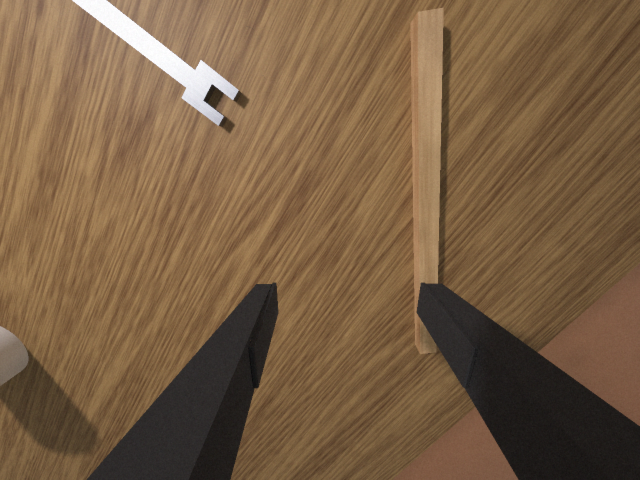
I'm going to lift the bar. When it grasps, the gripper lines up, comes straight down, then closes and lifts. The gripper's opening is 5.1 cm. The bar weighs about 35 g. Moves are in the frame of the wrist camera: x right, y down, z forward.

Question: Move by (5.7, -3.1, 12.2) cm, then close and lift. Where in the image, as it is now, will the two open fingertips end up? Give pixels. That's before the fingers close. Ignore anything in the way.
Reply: (368, 228) and (427, 228)

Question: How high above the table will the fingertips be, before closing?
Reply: 0.3 cm

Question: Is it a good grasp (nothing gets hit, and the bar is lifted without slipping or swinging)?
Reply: No

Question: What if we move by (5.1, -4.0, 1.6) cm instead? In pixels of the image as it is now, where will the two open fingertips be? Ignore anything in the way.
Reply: (403, 195) and (522, 195)

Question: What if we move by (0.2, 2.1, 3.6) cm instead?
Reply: (293, 322) and (393, 322)

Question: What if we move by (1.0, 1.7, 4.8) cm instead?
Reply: (310, 306) and (401, 306)

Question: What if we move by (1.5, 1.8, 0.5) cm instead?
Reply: (318, 340) and (451, 340)
